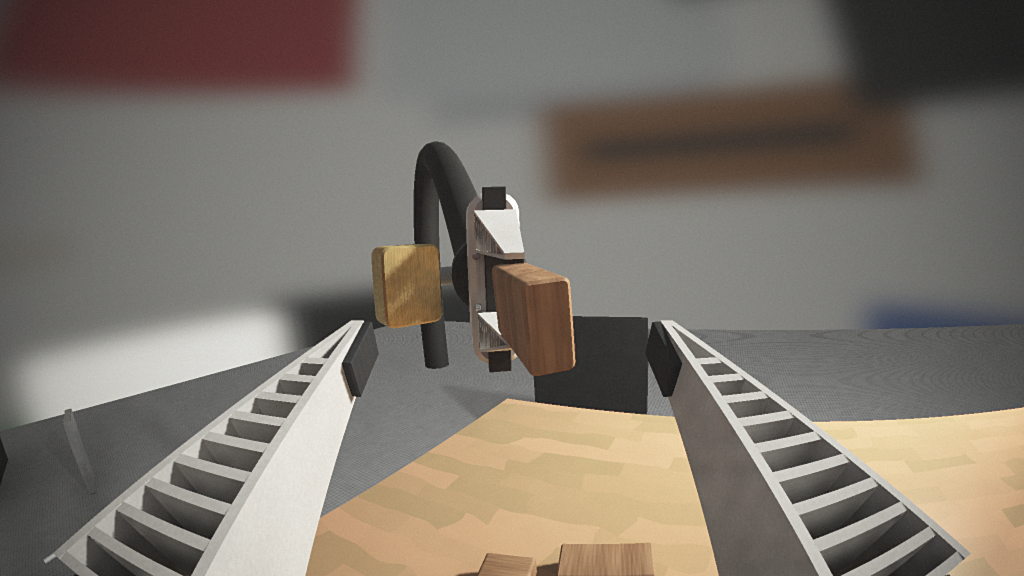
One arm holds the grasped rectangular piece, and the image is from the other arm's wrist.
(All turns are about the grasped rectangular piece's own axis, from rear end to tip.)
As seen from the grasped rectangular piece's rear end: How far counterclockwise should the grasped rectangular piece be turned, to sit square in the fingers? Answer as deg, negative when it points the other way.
4
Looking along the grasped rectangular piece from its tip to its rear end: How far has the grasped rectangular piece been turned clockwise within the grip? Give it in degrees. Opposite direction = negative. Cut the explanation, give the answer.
-4
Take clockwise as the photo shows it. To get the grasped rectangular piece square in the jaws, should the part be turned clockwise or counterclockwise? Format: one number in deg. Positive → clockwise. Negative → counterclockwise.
4
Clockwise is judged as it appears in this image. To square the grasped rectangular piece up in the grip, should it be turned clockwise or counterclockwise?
clockwise
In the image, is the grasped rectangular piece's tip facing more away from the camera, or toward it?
toward
